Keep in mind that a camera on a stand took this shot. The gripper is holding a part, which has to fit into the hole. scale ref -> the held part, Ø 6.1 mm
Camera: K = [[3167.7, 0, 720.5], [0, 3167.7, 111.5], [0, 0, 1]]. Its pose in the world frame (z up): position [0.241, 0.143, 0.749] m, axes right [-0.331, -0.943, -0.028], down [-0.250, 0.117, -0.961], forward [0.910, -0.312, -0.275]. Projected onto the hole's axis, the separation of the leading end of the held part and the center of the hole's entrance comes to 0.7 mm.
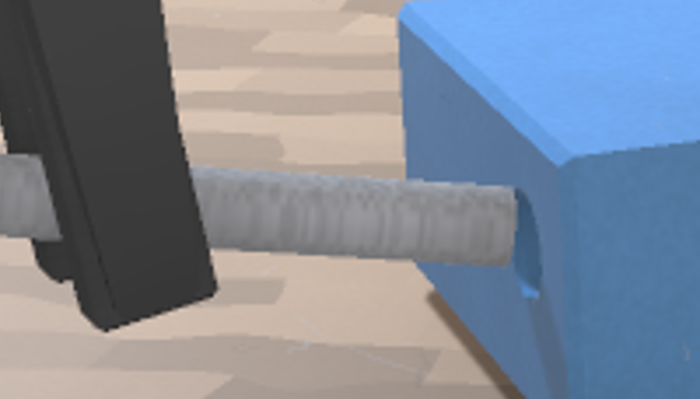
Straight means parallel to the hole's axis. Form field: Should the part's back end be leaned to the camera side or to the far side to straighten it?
The back end should be leaned 3.6° to the camera side.

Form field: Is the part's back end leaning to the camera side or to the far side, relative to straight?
The back end leans 3.6° to the far side.

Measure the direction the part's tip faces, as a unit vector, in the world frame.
[-0.12, -0.98, -0.16]

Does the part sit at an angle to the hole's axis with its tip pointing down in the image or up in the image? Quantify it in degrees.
11.0° down

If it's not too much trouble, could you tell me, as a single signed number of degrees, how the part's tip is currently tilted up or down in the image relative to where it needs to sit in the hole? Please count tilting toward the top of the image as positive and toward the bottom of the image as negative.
-11.0°

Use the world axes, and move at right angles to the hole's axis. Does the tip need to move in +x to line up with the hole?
No

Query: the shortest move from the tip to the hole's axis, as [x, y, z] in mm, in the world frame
[-2.0, 0.0, -1.0]
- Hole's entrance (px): [525, 245]
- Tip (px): [508, 226]
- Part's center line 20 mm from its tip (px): [243, 210]
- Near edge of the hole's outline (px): [537, 244]
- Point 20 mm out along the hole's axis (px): [263, 280]
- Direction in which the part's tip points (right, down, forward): [0.97, 0.07, 0.24]
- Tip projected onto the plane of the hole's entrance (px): [517, 225]
